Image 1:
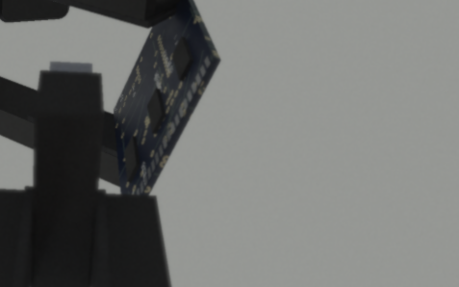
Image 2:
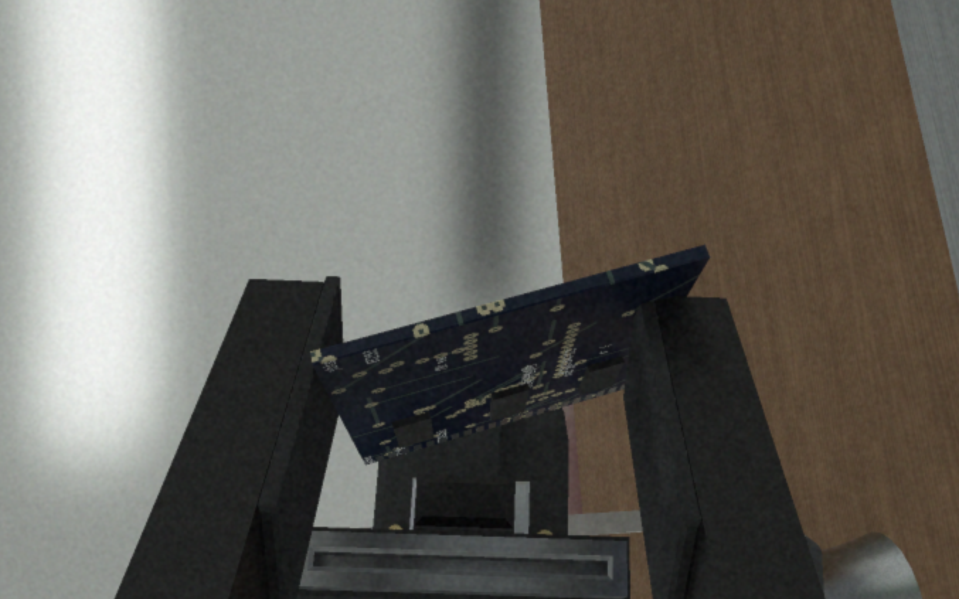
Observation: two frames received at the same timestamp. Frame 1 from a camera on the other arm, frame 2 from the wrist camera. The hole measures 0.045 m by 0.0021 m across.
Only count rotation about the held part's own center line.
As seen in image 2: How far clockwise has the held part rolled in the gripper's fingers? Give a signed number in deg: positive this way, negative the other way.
-18
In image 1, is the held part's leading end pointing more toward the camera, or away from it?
Toward
